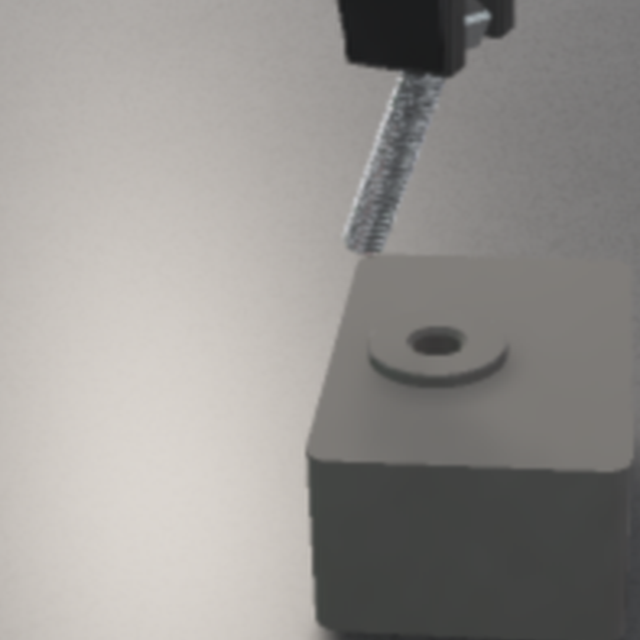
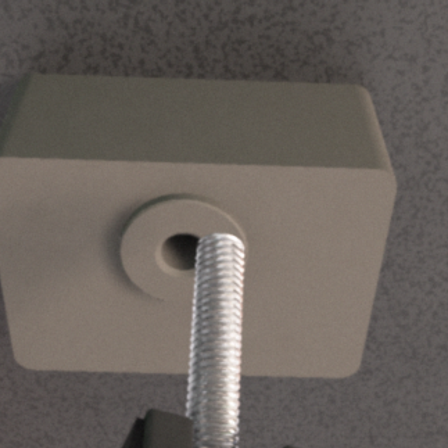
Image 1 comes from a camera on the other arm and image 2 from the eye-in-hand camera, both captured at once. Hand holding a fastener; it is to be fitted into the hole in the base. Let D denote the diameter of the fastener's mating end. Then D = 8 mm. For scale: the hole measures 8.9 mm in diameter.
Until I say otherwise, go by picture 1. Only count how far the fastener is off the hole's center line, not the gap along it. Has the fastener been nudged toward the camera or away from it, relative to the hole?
Away from it

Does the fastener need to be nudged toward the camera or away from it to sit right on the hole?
Toward it

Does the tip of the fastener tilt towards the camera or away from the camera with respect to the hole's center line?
away

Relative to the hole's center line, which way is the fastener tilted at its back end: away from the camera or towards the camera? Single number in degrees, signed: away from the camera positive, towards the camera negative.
-4

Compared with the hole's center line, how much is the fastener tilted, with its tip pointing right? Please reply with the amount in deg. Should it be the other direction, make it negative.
-19

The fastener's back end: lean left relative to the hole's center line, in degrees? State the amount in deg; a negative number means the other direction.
-19
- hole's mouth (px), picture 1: [437, 340]
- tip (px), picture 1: [362, 244]
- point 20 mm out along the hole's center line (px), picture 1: [435, 239]
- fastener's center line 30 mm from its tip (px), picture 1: [414, 98]
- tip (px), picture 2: [220, 245]
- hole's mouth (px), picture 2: [183, 255]
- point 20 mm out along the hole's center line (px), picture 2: [179, 324]
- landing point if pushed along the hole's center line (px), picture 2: [220, 195]
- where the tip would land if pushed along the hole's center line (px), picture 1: [365, 321]

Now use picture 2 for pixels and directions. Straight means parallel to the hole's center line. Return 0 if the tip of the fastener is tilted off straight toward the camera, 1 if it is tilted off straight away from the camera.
0

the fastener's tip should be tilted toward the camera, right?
no

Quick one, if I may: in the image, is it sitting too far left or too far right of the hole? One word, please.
right

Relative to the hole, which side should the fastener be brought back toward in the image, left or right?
Left
